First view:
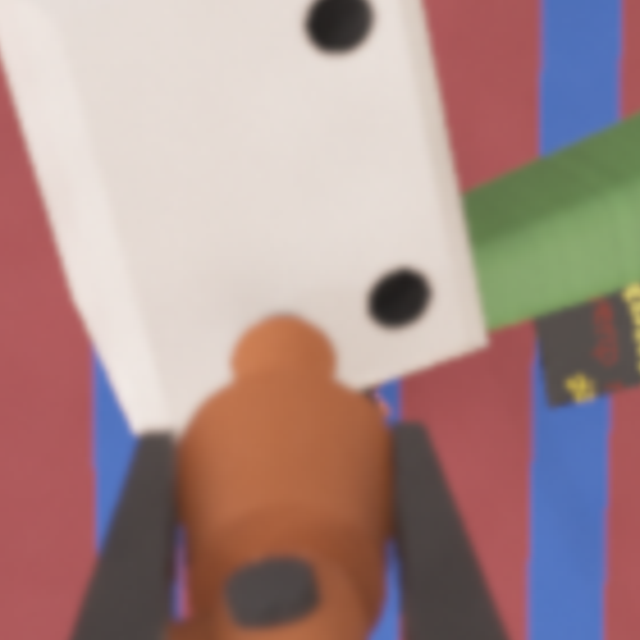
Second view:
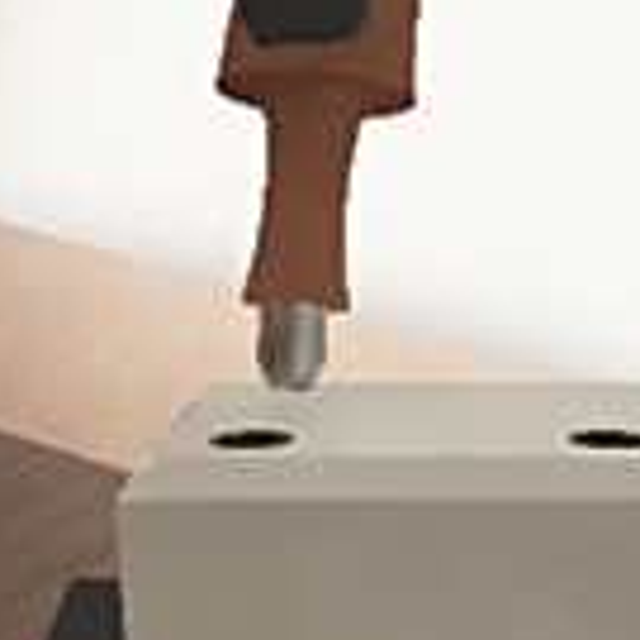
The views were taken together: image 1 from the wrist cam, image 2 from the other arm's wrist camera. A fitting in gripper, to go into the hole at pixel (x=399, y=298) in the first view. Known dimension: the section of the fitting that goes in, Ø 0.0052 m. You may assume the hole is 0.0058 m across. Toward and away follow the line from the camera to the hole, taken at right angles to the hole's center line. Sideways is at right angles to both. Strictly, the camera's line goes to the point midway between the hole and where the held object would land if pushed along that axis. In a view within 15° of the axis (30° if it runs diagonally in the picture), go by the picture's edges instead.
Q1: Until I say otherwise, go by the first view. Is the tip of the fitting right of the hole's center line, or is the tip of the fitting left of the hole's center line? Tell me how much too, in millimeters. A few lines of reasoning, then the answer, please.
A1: Tip at [283, 329], hole at [399, 298]
Gap along the axis ≈ 1.5 mm
Pushed straight in, it lands at [278, 321]
Its miss has a component of 112.5 px left
Scale that way ≈ 12.72 px/mm
Offset = 112.5 / 12.72 = 8.8 mm
Final answer: Left, 8.8 mm
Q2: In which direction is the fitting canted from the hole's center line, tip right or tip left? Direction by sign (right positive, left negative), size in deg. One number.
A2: 12
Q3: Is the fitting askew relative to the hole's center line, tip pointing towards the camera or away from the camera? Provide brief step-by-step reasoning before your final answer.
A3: Tip at [283, 329]
30 mm back along its center line: [286, 527]
If it were straight, that would be at [407, 528]
The difference has a component of 58.9 px towards the camera
At about 12.31 px/mm, that's 58.9 / 12.31 = 4.8 mm
Its back end leans asin(4.8 / 30) = 9° that way, so its tip points away from the camera
Final answer: Away
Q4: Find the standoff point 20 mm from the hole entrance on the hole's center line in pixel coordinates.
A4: [488, 418]
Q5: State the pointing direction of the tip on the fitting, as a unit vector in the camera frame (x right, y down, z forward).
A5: [-0.02, -0.43, 0.90]
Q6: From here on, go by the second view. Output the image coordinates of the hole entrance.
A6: [251, 439]
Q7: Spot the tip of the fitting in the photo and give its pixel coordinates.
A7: [288, 389]
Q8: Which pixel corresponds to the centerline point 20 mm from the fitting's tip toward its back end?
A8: [312, 122]
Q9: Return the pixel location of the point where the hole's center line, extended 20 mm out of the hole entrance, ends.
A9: [244, 139]
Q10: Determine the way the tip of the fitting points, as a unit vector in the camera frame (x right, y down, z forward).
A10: [-0.08, 0.99, 0.10]
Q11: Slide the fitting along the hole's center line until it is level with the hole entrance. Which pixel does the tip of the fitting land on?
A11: [288, 408]
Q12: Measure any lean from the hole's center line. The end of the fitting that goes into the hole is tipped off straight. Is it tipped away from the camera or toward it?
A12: toward
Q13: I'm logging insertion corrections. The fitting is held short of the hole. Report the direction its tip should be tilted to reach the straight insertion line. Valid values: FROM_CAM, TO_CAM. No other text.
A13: FROM_CAM
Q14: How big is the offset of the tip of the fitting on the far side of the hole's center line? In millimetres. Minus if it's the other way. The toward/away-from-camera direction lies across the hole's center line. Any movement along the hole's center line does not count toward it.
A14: 9.6
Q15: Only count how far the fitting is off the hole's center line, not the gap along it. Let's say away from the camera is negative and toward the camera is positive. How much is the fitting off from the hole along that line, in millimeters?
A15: -9.6 mm
